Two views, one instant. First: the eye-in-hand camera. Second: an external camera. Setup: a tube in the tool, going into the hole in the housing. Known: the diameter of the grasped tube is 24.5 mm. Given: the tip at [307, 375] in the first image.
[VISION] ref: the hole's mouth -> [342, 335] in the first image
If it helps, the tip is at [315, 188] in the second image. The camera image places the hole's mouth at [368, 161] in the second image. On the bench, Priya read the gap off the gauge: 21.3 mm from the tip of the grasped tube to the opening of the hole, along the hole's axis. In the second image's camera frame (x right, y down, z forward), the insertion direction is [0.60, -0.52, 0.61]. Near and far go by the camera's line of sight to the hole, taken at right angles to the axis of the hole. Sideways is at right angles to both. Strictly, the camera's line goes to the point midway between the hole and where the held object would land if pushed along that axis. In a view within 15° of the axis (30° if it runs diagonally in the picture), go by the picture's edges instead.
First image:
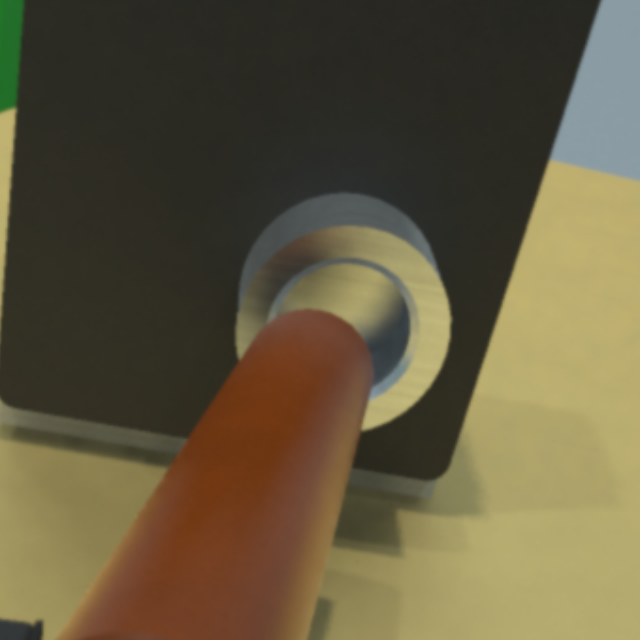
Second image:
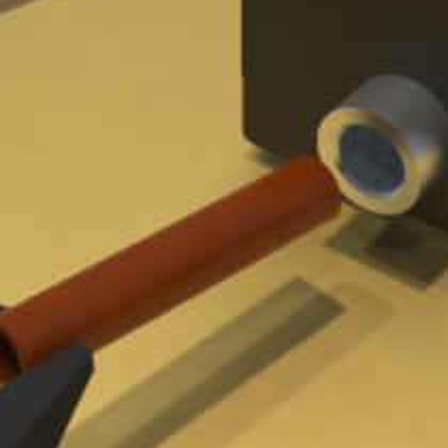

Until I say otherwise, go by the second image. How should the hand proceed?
Swing the tube's rear end 11 deg toward the bottom of the picture, pivoting on its tip. Move the tube 5.2 mm toward the bottom of the picture and 5.1 mm toward the viewer. Then guide it straight in.
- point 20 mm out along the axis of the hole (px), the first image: [346, 372]
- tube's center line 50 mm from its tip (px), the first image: [270, 460]
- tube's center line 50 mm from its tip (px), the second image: [209, 246]
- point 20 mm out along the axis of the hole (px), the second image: [335, 191]
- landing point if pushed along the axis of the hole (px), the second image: [350, 157]
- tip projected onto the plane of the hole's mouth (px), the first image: [305, 335]
